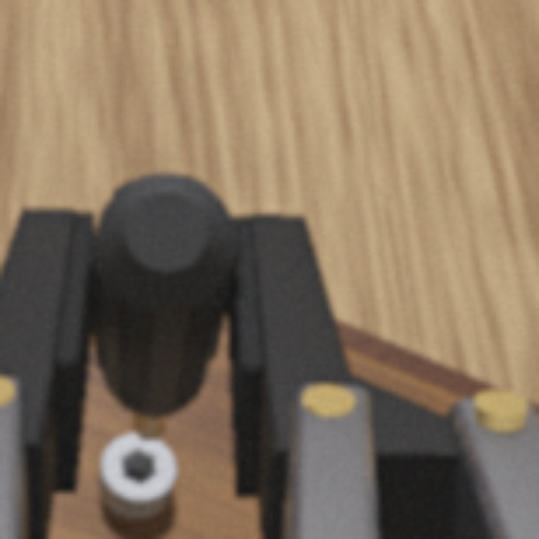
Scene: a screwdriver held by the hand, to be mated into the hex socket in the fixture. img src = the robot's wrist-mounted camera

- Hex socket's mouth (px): [139, 466]
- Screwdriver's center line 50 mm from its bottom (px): [155, 358]
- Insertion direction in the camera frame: [-0.12, 0.58, 0.80]
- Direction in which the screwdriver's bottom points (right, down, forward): [-0.01, 0.31, 0.95]
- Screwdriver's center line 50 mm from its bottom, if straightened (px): [195, 251]
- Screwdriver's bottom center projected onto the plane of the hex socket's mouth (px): [137, 471]
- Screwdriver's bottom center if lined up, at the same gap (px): [151, 421]
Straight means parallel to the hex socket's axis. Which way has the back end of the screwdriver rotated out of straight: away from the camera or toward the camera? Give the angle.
Toward the camera, 19°
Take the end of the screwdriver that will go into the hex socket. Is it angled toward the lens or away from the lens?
Away from the lens
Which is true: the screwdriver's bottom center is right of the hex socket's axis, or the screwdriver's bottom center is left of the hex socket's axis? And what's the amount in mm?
Left, 0.1 mm
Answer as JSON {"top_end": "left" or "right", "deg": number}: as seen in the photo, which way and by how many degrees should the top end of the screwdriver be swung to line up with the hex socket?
{"top_end": "right", "deg": 2}
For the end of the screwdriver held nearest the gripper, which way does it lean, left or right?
left
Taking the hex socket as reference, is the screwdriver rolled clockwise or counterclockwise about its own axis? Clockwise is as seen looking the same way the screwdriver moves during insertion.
Counterclockwise
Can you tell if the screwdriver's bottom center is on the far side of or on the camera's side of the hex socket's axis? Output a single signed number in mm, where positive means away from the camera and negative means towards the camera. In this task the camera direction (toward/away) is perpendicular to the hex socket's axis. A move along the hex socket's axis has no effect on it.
-0.9
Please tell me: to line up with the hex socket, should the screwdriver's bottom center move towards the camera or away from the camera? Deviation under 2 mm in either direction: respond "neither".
neither
